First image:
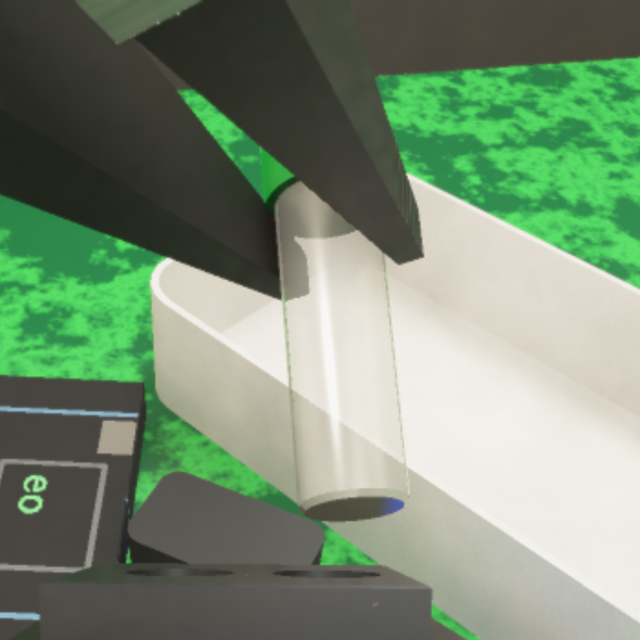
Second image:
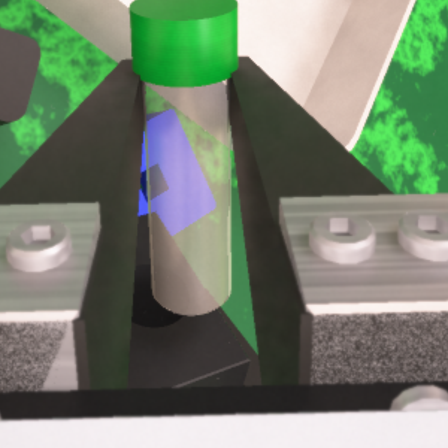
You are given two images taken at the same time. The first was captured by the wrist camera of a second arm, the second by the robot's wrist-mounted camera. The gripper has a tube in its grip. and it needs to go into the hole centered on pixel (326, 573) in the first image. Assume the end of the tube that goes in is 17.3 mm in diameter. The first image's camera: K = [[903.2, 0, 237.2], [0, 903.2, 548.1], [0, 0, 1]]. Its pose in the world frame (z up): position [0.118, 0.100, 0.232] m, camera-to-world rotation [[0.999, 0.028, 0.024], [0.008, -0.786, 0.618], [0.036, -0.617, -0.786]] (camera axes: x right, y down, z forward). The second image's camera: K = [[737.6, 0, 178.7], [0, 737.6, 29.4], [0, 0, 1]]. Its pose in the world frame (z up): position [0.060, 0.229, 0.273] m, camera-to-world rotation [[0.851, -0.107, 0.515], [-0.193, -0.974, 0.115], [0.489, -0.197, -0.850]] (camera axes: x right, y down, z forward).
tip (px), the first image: (354, 509)
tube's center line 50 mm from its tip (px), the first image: (327, 219)
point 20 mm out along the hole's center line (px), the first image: (327, 453)
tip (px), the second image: (191, 291)
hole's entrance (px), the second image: (151, 294)
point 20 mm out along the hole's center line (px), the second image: (163, 231)
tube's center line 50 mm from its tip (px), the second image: (185, 79)
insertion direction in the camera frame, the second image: [-0.15, 0.87, 0.48]
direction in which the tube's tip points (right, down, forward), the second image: [0.03, 0.95, 0.31]
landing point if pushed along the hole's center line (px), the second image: (184, 324)
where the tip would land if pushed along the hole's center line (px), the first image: (353, 578)
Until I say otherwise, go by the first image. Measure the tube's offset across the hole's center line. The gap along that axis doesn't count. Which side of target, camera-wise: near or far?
Near.
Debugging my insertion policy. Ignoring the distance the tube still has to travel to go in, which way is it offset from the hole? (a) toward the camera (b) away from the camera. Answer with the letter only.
a
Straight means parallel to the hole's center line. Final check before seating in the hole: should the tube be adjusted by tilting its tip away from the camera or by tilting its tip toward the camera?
It should be adjusted by tilting its tip 14° away from the camera.
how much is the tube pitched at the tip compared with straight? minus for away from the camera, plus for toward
+14°
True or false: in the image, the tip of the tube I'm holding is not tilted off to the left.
True
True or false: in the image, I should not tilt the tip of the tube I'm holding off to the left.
False
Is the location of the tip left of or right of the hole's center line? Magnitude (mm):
right, 4.4 mm
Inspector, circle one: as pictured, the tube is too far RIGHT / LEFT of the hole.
Right
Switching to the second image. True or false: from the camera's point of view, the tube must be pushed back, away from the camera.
True
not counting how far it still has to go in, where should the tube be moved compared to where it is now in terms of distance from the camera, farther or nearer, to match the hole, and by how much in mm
farther, 6.1 mm
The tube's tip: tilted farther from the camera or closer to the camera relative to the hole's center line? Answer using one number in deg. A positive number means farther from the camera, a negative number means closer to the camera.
-9
